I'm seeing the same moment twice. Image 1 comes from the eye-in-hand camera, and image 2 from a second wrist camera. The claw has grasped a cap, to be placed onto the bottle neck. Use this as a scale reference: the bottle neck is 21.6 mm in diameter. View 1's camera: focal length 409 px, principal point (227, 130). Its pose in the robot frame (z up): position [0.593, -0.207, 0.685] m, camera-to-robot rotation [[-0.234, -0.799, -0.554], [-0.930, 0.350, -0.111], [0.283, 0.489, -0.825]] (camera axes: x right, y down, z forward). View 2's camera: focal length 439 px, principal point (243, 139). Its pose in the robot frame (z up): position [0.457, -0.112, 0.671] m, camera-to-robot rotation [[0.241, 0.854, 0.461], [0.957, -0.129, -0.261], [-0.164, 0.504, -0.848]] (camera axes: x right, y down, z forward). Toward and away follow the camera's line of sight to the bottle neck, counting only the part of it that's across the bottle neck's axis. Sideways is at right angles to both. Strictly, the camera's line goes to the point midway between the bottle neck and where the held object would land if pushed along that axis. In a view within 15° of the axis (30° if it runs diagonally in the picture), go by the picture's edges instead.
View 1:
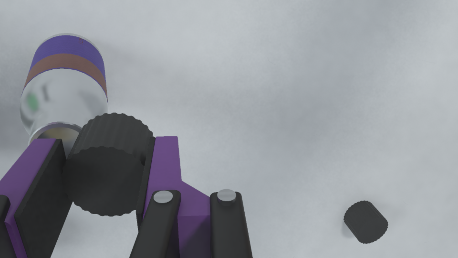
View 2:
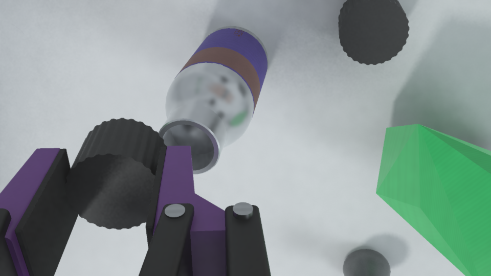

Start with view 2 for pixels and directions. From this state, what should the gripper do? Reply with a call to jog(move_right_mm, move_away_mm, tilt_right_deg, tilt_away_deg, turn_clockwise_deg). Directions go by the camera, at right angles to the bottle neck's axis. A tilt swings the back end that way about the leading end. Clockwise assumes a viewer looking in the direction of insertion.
jog(15.6, -11.0, -11, 7, 0)
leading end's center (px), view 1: (118, 146)
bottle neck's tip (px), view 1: (61, 149)
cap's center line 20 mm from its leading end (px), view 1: (107, 182)
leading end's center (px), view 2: (126, 154)
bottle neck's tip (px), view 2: (187, 148)
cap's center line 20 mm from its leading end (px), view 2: (114, 192)
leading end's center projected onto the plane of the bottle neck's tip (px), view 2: (132, 145)
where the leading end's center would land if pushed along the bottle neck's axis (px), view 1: (117, 138)
